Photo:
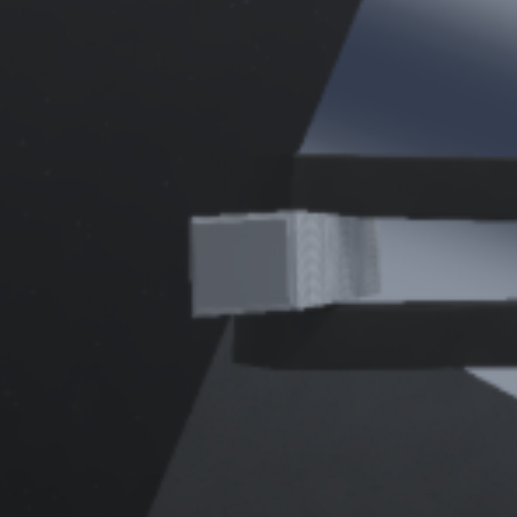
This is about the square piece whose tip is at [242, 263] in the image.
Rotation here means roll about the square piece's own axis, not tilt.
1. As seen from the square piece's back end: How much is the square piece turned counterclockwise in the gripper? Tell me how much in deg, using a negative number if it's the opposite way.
-5
